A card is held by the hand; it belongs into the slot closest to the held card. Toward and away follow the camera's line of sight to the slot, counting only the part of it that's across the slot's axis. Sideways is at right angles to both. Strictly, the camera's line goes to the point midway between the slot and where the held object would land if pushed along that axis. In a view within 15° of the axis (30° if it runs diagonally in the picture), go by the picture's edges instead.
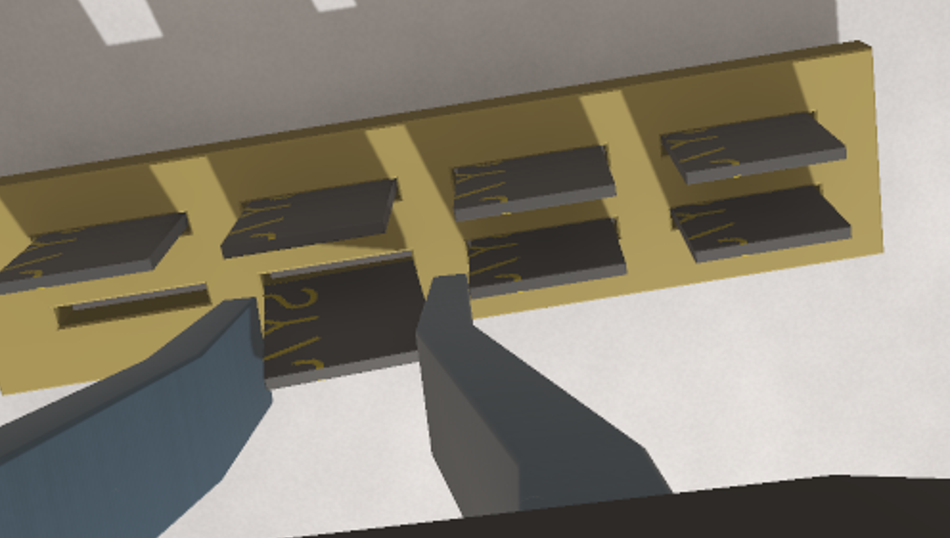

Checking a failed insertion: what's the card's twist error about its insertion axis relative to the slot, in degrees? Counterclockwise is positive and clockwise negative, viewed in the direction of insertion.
-2.9°
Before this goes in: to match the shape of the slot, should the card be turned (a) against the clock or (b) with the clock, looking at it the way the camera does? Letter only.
a
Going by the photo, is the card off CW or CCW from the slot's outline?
It's off 2.9° CW.
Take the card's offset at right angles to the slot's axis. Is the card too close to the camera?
Yes.
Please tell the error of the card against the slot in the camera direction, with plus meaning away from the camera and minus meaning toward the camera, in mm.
-0.9 mm
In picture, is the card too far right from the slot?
Yes
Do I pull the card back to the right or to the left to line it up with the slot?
left
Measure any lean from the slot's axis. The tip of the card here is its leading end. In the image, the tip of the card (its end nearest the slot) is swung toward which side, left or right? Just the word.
left
